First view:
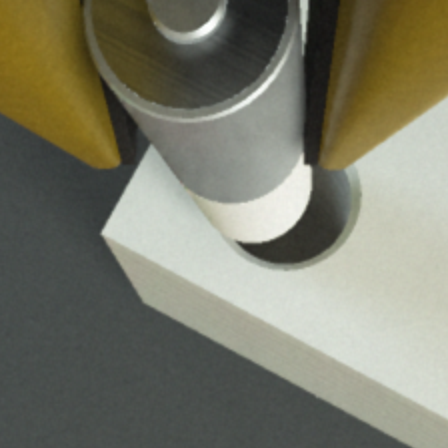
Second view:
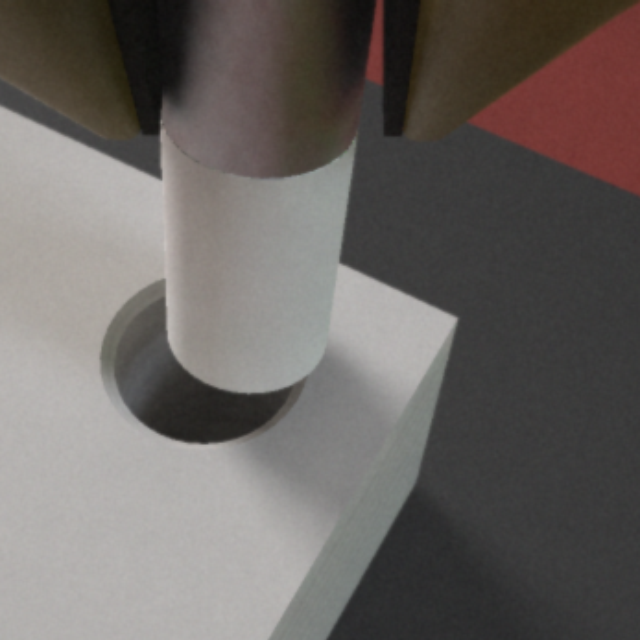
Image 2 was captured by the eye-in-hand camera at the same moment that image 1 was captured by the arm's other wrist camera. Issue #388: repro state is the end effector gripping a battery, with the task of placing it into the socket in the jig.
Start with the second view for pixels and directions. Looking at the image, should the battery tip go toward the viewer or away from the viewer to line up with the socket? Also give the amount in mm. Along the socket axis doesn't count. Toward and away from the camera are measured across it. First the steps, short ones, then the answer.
The second view: lower end at (247, 333), socket at (205, 356)
The first view: lower end at (253, 183), socket at (285, 196)
Let g be the gap along the axis, d the offset away from the second view's camera, and s the offset to the right in the second view
s ≈ 4.0 mm
In the second view it looks 1.6 mm out along the axis: 0.53 g + 0.85 d - 0.03 s = 1.6
In the first view it looks 1.3 mm out along the axis: 0.36 g - 0.92 d - 0.14 s = 1.3
Solving: g = 4.0 mm, d = -0.5 mm
Answer: away, 0.5 mm
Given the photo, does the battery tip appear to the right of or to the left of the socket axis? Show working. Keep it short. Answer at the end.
Lower end at (247, 333), socket at (205, 356)
Gap along the axis ≈ 4.0 mm
Pushed straight in, it lands at (248, 357)
Its miss has a component of 43.6 px to the right
Scale that way ≈ 10.79 px/mm
Offset = 43.6 / 10.79 = 4.0 mm
Answer: right
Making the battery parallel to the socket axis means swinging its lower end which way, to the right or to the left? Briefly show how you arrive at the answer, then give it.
Lower end at (247, 333)
20 mm back along its center line: (257, 150)
If it were straight, that would be at (240, 181)
The difference has a component of 20.9 px to the right
At about 13.57 px/mm, that's 20.9 / 13.57 = 1.5 mm
Its top leans asin(1.5 / 20) = 4° that way, so its lower end points to the left
Answer: right
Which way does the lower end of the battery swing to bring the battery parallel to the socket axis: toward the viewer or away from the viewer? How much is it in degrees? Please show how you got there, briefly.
Lower end at (247, 333)
20 mm back along its center line: (257, 150)
If it were straight, that would be at (240, 181)
The difference has a component of 32.1 px away from the viewer
At about 10.74 px/mm, that's 32.1 / 10.74 = 3.0 mm
Its top leans asin(3.0 / 20) = 9° that way, so its lower end points toward the viewer
Answer: away, 9°
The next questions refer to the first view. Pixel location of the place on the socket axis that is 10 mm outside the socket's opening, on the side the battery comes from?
(287, 163)
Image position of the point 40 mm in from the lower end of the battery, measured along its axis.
(209, 63)
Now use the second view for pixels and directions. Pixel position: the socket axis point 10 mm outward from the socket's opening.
(197, 293)
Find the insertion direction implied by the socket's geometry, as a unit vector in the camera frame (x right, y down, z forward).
[-0.02, 0.39, 0.92]
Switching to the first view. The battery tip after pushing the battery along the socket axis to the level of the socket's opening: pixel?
(254, 195)
